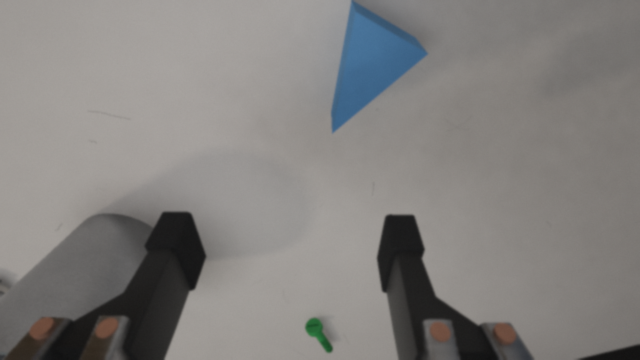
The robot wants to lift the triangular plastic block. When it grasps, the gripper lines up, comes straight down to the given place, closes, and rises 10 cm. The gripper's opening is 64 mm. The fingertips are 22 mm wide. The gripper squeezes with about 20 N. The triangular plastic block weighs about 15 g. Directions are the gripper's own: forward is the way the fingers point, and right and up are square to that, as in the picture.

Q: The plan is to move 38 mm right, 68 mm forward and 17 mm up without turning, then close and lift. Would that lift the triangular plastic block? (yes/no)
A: yes

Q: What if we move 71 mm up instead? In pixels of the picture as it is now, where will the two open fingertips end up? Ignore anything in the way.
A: (124, 13) and (424, 17)

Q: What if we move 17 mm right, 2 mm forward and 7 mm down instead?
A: (252, 244) and (423, 246)

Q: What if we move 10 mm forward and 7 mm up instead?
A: (203, 200) and (379, 202)

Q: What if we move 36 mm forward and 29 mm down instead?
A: (234, 218) and (362, 220)
